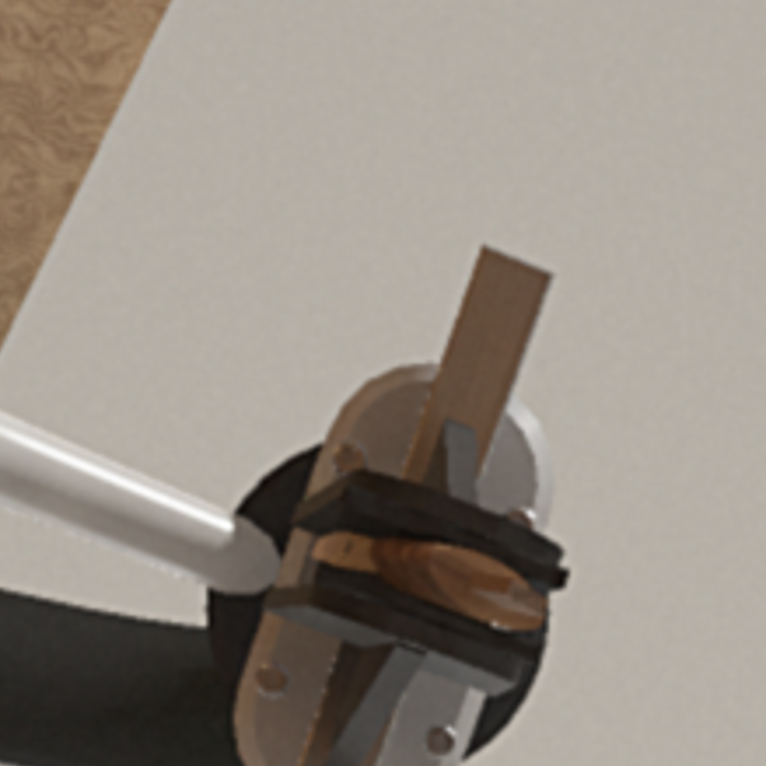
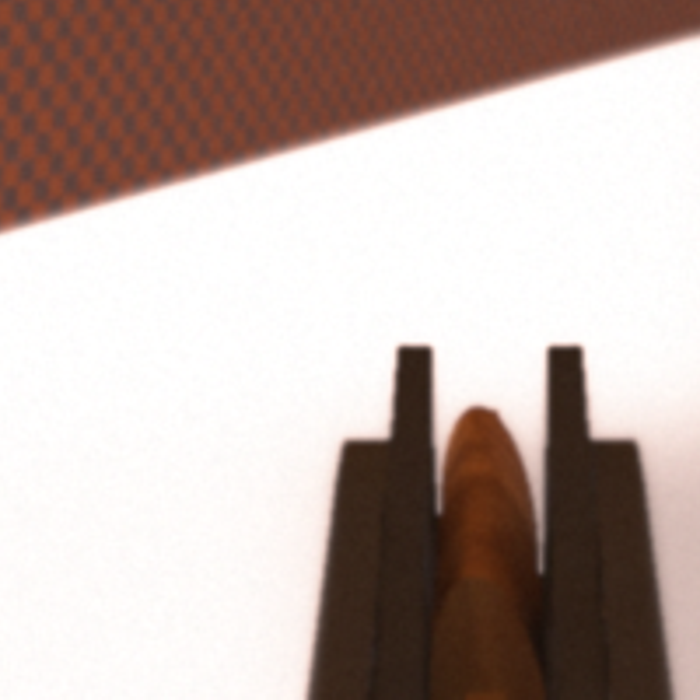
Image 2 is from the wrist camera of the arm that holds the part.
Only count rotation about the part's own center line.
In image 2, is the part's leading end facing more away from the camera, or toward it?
Away

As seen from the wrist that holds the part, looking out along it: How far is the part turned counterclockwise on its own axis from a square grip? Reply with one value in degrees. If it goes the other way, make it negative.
7

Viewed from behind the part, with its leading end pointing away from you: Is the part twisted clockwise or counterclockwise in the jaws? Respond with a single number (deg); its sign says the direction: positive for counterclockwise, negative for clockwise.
7
